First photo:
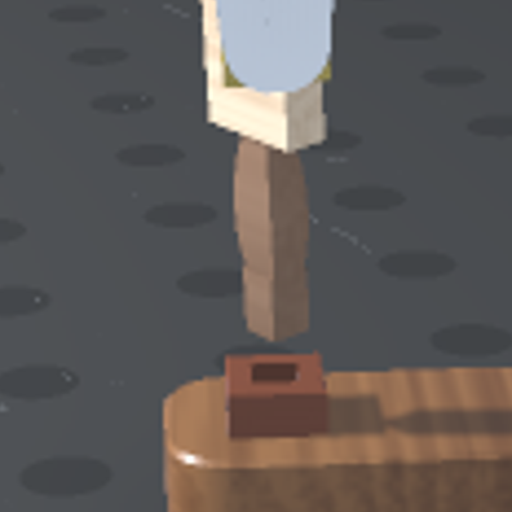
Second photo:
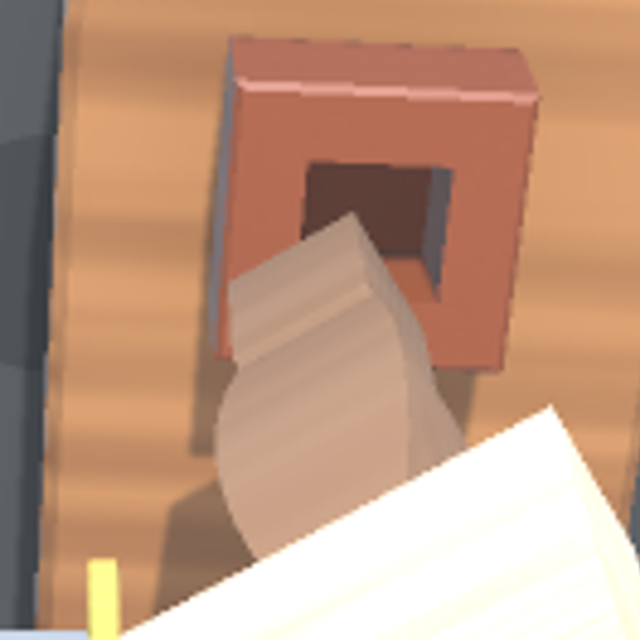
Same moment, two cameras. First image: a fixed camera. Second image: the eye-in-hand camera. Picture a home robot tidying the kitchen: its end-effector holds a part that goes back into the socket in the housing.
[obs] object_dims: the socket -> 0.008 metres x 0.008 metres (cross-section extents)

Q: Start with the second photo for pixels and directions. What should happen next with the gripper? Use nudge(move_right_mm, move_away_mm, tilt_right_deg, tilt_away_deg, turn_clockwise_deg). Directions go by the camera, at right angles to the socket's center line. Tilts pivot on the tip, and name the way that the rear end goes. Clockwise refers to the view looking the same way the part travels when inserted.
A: nudge(3.3, 0.4, 1, 2, 34)
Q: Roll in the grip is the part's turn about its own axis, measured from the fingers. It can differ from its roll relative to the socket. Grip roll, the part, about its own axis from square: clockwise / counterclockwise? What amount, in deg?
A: Counterclockwise, 32°
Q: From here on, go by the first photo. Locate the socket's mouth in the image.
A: (275, 372)
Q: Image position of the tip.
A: (278, 329)
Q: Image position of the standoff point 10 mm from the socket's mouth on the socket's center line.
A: (273, 317)
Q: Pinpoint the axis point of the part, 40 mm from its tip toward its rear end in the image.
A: (264, 102)
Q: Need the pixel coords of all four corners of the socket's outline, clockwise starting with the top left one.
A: (250, 364), (297, 362), (300, 381), (252, 383)
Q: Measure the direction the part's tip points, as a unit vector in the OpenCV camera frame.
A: [0.06, 0.95, 0.31]
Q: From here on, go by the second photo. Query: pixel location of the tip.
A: (324, 303)
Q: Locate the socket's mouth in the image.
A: (373, 233)
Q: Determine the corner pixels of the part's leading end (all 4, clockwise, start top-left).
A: (227, 280), (352, 209), (421, 325), (298, 393)
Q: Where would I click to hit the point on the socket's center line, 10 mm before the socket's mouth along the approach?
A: (390, 302)
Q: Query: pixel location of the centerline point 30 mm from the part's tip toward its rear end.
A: (360, 544)
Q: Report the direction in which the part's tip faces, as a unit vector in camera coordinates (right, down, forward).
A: [0.03, -0.48, 0.88]
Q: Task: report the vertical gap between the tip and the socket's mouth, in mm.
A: 9 mm
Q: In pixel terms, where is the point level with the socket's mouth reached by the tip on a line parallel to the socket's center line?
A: (312, 240)
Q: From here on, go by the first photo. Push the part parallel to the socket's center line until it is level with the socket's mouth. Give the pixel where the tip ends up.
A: (279, 380)
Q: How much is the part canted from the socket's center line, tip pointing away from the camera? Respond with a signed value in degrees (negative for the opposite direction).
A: +2
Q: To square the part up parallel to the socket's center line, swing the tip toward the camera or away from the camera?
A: Toward
